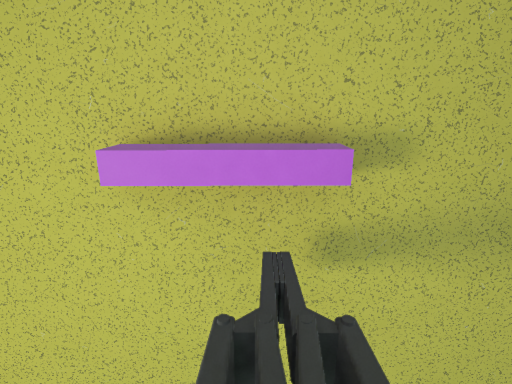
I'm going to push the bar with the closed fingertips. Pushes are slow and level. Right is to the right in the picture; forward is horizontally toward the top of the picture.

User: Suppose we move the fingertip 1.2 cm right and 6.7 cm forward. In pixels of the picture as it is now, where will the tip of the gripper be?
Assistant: (301, 150)

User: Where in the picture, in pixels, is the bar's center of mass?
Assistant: (227, 163)

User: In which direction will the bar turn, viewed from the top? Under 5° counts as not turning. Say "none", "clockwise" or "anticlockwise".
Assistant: anticlockwise

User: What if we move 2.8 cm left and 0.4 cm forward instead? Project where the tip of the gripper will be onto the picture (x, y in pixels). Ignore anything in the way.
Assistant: (224, 264)

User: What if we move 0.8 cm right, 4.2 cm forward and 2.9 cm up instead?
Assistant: (299, 218)

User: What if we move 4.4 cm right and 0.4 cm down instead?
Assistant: (351, 267)

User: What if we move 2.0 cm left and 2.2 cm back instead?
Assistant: (241, 304)
